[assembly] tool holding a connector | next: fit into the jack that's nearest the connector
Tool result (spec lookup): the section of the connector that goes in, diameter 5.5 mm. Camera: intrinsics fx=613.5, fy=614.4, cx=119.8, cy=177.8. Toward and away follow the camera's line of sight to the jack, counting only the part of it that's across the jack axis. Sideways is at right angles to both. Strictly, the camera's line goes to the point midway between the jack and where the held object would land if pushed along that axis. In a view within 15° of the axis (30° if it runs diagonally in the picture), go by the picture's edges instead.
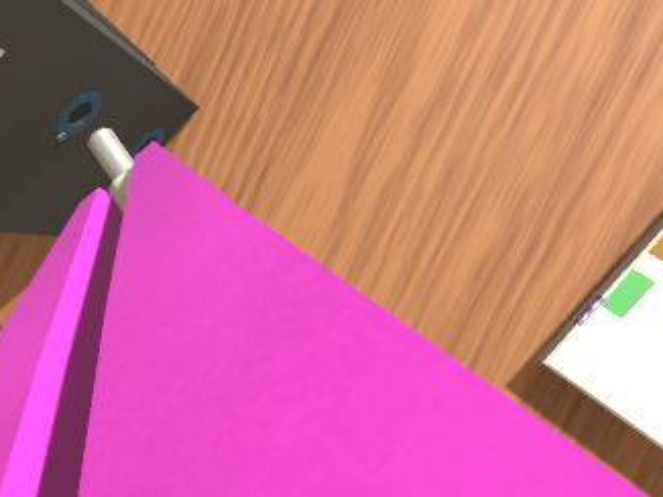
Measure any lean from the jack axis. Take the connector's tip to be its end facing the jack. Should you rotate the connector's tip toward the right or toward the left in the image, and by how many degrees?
Toward the left, 8°
